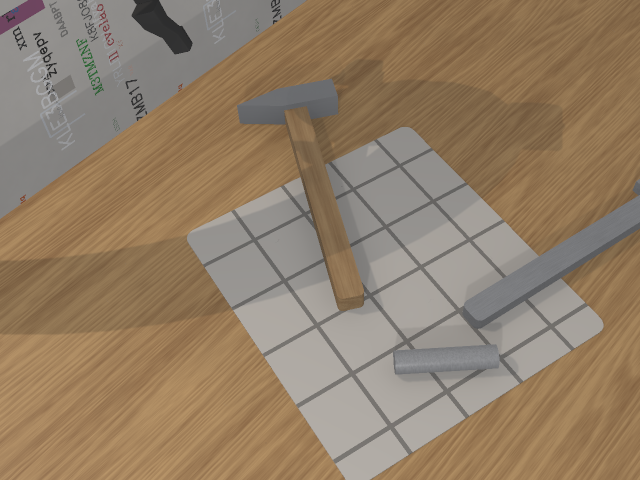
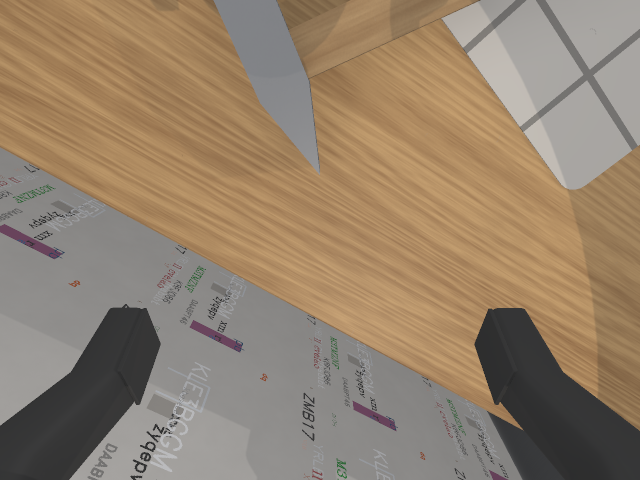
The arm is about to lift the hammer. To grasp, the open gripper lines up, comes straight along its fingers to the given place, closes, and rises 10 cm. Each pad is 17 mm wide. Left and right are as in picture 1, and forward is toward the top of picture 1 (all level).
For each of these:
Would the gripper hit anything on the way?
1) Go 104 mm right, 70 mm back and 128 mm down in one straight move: Yes.
